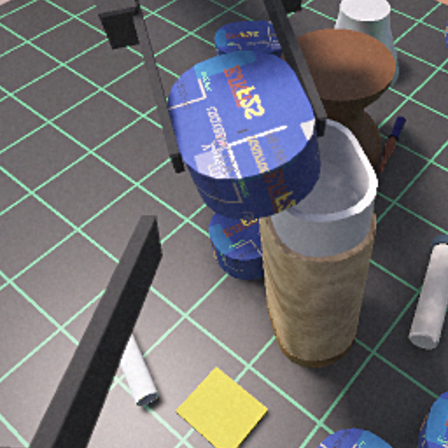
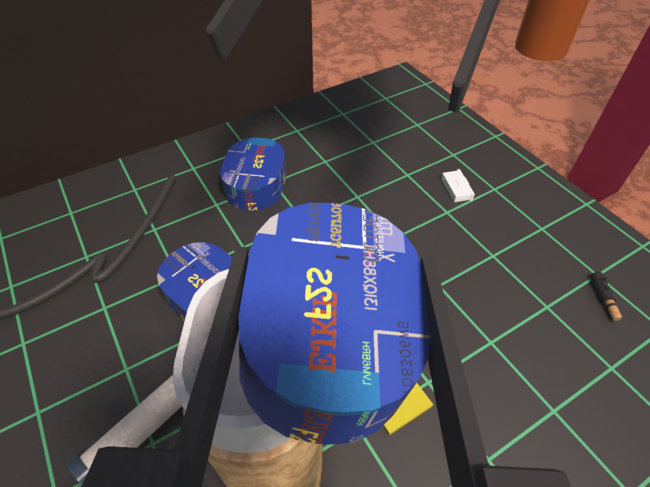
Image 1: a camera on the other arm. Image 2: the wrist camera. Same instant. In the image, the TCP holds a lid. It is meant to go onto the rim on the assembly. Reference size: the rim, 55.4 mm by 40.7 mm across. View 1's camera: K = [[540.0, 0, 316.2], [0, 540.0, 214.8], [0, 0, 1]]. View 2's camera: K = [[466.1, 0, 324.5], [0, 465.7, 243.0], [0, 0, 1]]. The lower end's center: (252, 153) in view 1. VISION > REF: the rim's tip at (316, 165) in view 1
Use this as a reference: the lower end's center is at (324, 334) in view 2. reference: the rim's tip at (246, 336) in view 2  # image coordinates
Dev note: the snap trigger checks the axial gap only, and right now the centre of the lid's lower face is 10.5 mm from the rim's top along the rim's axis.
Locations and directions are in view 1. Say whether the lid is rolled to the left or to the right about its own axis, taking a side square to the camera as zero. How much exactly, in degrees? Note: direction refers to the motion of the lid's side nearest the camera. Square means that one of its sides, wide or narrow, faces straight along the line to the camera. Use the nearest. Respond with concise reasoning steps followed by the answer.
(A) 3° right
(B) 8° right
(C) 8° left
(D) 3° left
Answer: Across its lower end, its midline runs from (193, 172) to (309, 134)
Square to the camera, that would run from (192, 170) to (310, 136)
So it's rolled about 3° to the right
So: A
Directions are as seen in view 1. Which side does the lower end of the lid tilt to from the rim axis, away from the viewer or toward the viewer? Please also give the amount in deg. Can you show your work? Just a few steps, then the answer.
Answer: Lower end at (252, 153)
20 mm back along its center line: (240, 114)
If it were straight, that would be at (248, 112)
The difference has a component of 1.6 px toward the viewer
At about 1.99 px/mm, that's 1.6 / 1.99 = 0.8 mm
Its top leans asin(0.8 / 20) = 2° that way, so its lower end points away from the viewer
So: 2° away
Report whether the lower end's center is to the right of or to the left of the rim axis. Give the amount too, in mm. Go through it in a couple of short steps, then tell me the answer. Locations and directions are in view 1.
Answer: Lower end at (252, 153), rim at (316, 165)
Gap along the axis ≈ 10.5 mm
Pushed straight on, it lands at (253, 172)
Its miss has a component of 62.9 px to the left
Scale that way ≈ 2.56 px/mm
Offset = 62.9 / 2.56 = 24.6 mm
So: 24.6 mm left
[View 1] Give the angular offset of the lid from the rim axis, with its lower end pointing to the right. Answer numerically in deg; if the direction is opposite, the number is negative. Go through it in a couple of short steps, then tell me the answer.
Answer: Lower end at (252, 153)
20 mm back along its center line: (240, 114)
If it were straight, that would be at (248, 112)
The difference has a component of 7.6 px to the left
At about 2.94 px/mm, that's 7.6 / 2.94 = 2.6 mm
Its top leans asin(2.6 / 20) = 7° that way, so its lower end points to the right
So: 7
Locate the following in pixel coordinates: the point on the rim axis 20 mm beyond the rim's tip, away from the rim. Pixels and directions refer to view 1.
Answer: (318, 128)
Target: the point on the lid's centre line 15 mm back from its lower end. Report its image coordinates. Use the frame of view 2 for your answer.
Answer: (332, 307)
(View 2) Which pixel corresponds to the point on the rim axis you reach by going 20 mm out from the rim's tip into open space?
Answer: (237, 302)
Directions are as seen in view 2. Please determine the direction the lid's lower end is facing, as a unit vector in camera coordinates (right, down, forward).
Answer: [-0.14, 0.63, 0.77]
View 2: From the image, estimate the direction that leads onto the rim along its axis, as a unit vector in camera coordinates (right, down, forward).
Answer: [0.00, 0.64, 0.77]
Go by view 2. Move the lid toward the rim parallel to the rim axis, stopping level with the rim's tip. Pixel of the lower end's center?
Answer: (324, 351)
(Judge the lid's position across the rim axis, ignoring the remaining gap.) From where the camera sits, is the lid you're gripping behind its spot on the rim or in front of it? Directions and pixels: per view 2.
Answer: In front
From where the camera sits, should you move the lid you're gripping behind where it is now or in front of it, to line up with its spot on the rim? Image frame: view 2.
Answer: Behind
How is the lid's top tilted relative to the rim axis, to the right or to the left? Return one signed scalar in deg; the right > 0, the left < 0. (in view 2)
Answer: 8
